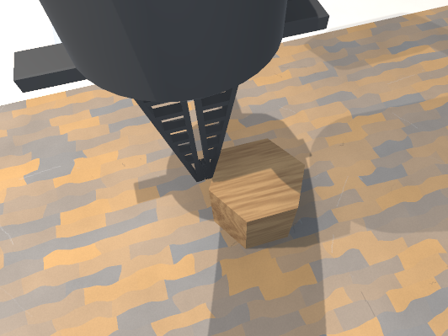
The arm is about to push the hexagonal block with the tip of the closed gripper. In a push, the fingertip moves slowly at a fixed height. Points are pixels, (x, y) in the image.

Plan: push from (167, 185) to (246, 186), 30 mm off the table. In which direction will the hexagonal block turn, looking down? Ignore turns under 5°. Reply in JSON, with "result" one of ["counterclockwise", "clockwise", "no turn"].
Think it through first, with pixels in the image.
In the image, it goes mostly right.
The center of mass is at (256, 194). Projected to the push's height, it's at (257, 186).
The push's line passes through the center of mass.
Pushing right, through the center of mass, slides it with almost no turn.
Answer: {"result": "no turn"}
